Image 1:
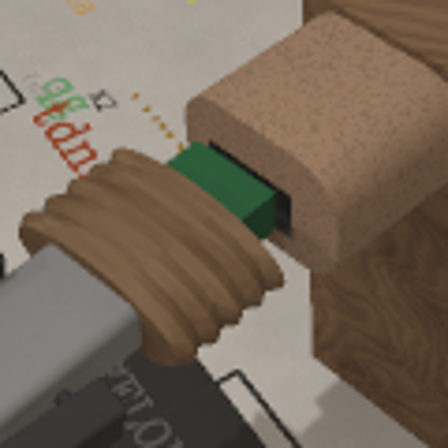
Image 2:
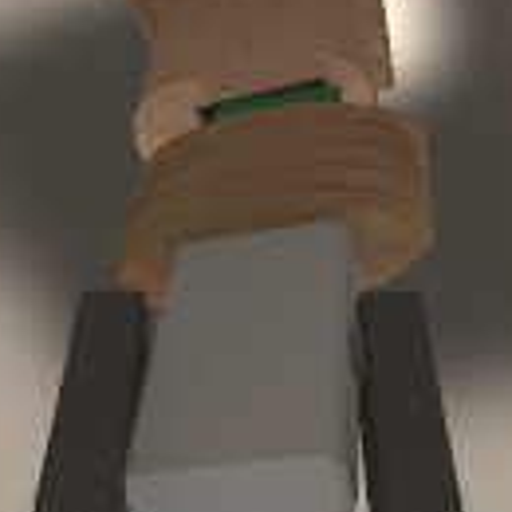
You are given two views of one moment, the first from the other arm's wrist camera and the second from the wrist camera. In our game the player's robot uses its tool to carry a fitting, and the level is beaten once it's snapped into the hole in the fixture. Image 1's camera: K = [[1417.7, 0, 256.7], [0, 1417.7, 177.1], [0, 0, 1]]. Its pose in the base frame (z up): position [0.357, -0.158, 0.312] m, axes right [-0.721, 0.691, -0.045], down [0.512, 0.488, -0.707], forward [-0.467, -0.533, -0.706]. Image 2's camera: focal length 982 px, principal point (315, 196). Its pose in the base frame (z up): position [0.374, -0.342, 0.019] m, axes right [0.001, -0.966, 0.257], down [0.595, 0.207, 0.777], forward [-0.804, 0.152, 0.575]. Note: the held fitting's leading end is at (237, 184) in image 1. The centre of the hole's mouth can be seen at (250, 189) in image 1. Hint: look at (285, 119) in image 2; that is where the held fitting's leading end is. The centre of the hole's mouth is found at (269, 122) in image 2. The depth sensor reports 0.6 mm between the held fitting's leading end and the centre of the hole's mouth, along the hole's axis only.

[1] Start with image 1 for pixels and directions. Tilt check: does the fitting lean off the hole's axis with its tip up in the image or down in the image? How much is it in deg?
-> Up, 2.2 deg
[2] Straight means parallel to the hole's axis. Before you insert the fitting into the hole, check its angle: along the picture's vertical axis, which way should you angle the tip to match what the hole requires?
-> Down
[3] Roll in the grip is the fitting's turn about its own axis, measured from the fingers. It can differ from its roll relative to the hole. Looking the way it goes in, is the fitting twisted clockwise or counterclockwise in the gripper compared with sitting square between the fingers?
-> It's twisted counterclockwise in the gripper.
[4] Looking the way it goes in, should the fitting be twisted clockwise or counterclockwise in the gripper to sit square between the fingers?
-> It should be twisted clockwise in the gripper.
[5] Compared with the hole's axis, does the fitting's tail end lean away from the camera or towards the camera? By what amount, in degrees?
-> Towards, 1.3 deg
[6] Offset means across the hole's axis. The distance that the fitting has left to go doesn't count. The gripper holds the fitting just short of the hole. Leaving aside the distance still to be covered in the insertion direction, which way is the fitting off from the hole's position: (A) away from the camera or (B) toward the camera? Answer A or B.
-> A
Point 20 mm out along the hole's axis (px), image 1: (176, 241)
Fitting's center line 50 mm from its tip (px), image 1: (50, 328)
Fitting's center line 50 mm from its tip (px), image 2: (261, 316)
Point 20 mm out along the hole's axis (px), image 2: (264, 188)
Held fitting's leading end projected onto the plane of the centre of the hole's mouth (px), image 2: (285, 117)
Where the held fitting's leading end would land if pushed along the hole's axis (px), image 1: (239, 182)
